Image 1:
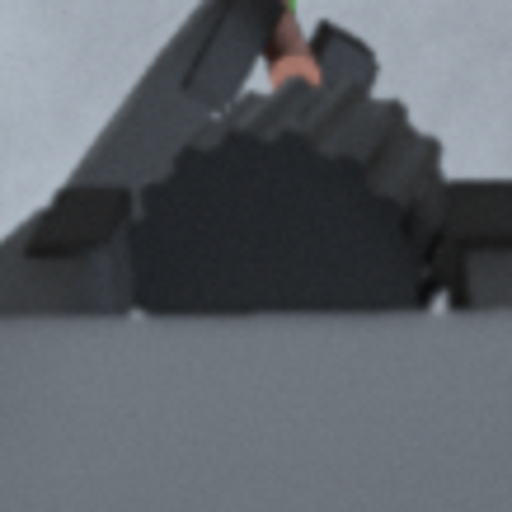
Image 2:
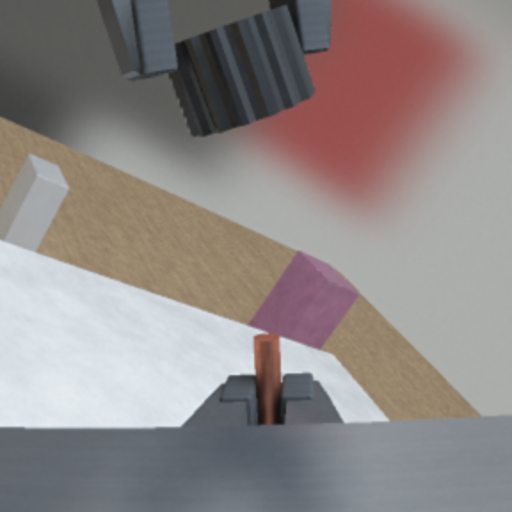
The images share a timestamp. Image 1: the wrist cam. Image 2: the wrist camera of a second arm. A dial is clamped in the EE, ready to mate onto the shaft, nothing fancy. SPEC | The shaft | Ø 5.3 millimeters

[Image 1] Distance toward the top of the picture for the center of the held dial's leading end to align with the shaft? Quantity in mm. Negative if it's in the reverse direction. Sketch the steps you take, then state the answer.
Leading end at [323, 212], shaft at [294, 79]
Gap along the axis ≈ 43.6 mm
Pushed straight on, it lands at [283, 86]
Its miss has a component of 6.9 px toward the bottom of the picture
Scale that way ≈ 8.99 px/mm
Offset = 6.9 / 8.99 = 0.8 mm
So: 0.8
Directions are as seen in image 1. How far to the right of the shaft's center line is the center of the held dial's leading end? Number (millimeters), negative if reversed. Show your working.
Leading end at [323, 212], shaft at [294, 79]
Gap along the axis ≈ 43.6 mm
Pushed straight on, it lands at [283, 86]
Its miss has a component of 11.5 px to the left
Scale that way ≈ 9.24 px/mm
Offset = 11.5 / 9.24 = 1.2 mm
So: -1.2
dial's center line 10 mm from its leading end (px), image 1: [294, 250]
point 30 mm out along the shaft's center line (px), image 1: [321, 157]
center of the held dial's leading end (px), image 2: [252, 113]
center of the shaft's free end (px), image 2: [266, 337]
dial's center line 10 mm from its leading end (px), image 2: [235, 62]
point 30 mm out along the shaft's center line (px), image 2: [259, 184]
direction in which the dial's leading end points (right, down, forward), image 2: [0.30, 0.85, 0.43]
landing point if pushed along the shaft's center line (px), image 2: [262, 339]
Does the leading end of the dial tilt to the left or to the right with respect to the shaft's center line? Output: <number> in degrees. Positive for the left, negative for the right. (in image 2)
-17
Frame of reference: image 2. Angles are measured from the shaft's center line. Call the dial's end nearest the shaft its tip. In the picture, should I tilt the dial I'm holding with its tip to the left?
Yes
